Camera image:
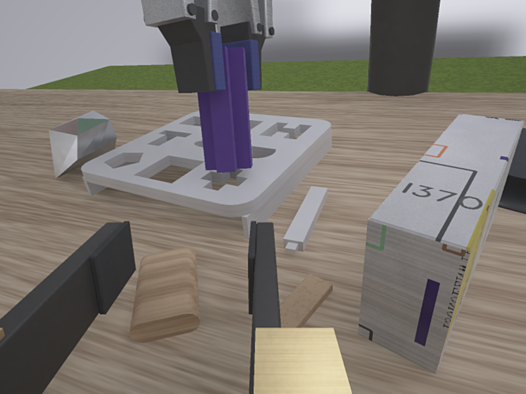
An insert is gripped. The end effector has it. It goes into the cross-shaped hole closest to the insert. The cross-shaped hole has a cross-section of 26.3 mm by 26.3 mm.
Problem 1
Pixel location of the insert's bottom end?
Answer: (229, 167)
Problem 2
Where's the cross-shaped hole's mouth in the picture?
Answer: (223, 178)
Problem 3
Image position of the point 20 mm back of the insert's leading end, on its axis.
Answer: (226, 132)
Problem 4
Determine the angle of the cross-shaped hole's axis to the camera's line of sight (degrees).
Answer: 63
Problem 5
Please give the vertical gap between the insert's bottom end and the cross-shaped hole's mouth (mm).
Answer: 4.7
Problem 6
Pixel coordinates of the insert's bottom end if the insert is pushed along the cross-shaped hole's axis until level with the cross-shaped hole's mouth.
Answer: (230, 174)
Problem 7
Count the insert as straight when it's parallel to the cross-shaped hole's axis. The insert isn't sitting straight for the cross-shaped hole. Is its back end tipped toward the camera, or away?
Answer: Away
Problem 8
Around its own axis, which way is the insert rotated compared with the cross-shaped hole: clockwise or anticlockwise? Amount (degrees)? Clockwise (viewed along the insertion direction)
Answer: 27° anticlockwise
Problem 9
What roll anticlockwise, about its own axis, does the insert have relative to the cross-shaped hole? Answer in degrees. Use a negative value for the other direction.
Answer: 27
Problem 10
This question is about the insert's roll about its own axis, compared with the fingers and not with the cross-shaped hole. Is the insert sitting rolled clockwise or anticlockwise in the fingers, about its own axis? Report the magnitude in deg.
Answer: 27° anticlockwise
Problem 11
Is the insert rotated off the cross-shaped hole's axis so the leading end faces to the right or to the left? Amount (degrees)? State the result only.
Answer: 4° left
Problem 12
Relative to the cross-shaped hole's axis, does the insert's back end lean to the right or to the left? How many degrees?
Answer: 4° right
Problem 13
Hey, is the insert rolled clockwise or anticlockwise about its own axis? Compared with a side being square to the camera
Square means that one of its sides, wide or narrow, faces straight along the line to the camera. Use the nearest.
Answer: clockwise
